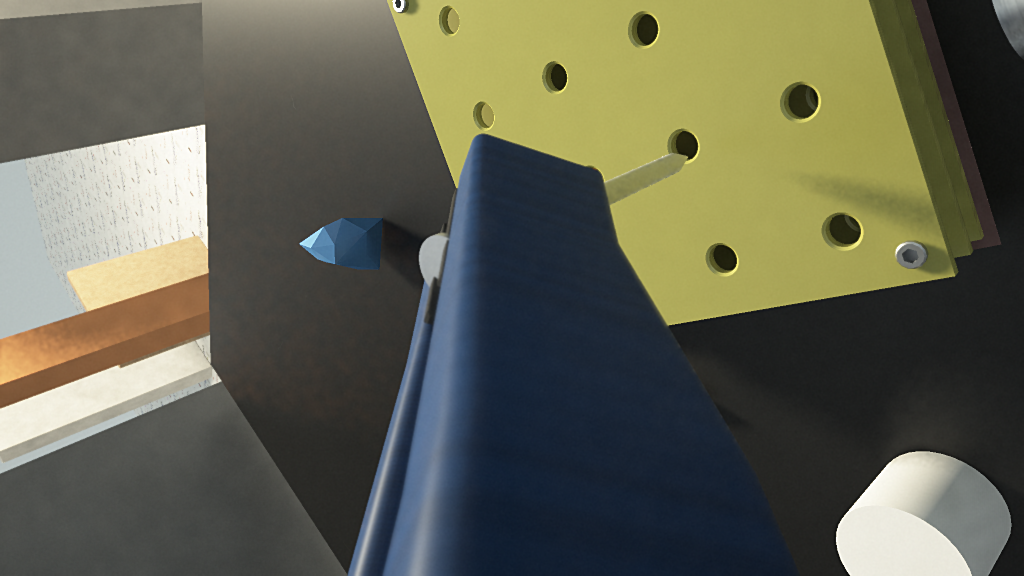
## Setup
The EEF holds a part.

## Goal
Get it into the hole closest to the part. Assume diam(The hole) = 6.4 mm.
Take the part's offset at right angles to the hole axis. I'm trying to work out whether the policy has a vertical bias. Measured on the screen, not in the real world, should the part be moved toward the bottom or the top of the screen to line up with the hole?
Top
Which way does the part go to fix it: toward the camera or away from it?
Away from the camera, 3.9 mm.
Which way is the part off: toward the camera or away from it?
Toward the camera, 3.9 mm.
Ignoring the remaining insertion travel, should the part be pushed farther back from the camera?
Yes.
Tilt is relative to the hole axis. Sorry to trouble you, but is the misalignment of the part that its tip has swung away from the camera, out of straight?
Yes
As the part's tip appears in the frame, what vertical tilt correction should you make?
Tip tilted down
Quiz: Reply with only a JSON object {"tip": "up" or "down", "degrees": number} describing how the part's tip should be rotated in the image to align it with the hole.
{"tip": "down", "degrees": 2}
